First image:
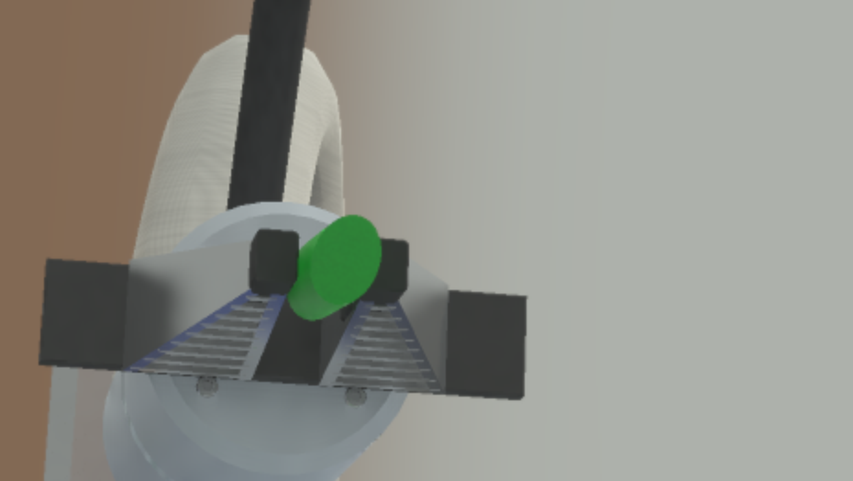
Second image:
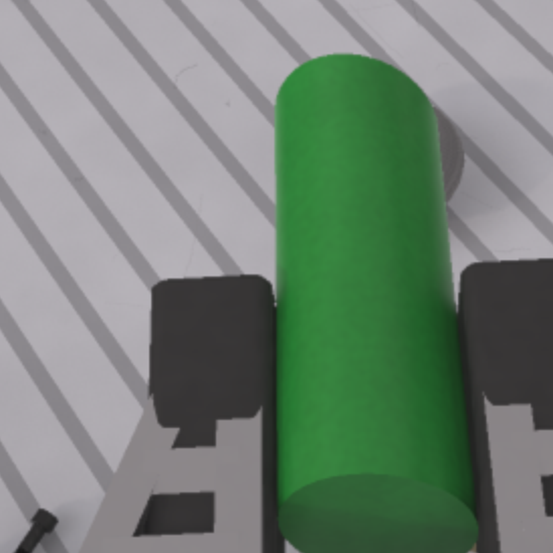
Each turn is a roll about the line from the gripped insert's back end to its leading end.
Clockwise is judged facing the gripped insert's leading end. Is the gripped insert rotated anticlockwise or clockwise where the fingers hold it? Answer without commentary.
clockwise
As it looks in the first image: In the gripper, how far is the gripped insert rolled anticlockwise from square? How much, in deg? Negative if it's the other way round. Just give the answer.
-17
